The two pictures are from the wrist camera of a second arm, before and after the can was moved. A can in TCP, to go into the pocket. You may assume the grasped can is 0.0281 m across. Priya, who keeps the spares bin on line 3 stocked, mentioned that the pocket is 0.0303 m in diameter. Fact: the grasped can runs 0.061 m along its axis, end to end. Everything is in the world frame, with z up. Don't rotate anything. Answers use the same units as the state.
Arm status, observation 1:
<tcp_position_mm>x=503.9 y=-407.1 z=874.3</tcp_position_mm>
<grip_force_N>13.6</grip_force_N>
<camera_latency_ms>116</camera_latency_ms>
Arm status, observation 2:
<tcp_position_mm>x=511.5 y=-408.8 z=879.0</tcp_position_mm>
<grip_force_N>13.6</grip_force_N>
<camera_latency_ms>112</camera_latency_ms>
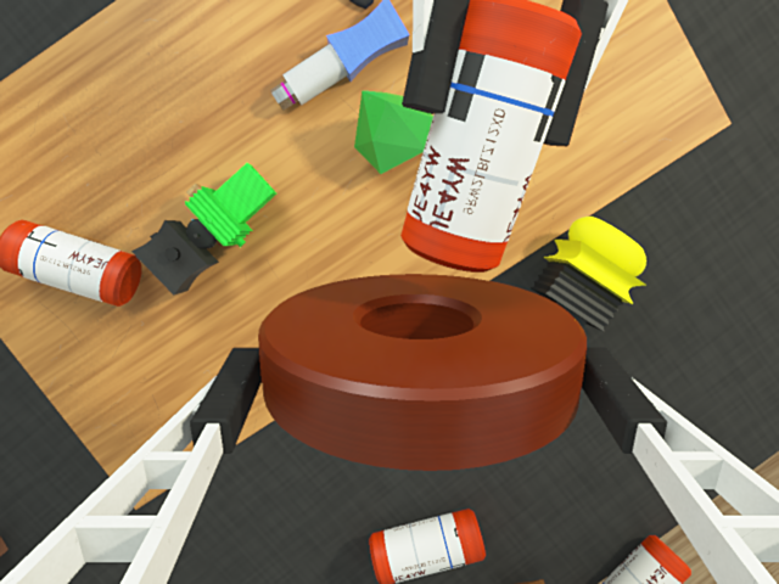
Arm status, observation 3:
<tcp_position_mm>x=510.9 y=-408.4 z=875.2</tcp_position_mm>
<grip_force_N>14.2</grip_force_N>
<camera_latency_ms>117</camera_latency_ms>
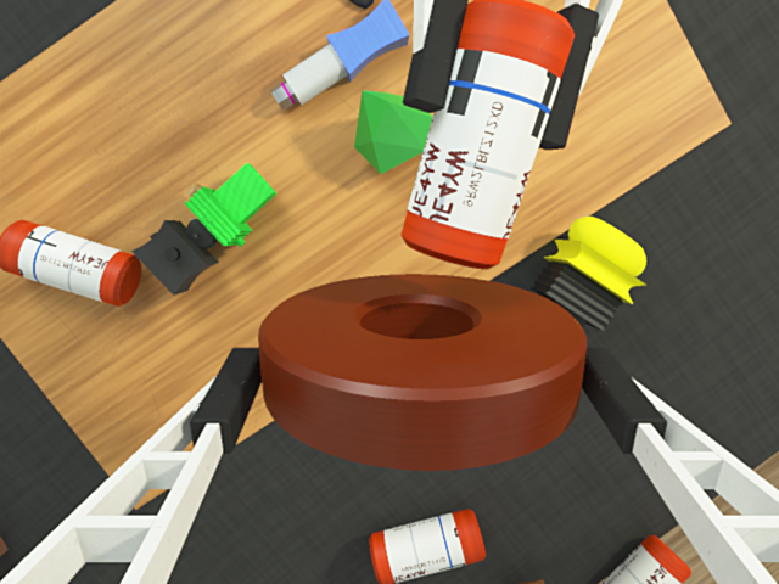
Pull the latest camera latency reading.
117 ms
